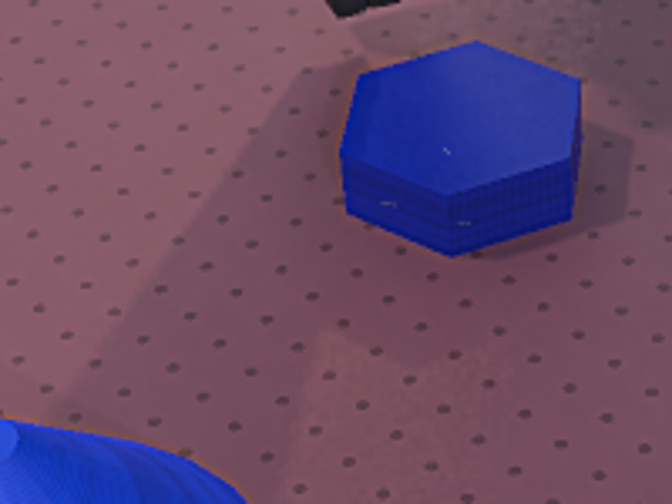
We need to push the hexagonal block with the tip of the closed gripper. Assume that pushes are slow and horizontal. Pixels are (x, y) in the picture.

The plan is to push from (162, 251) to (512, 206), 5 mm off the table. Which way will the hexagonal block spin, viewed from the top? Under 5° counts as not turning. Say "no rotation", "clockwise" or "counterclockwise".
counterclockwise
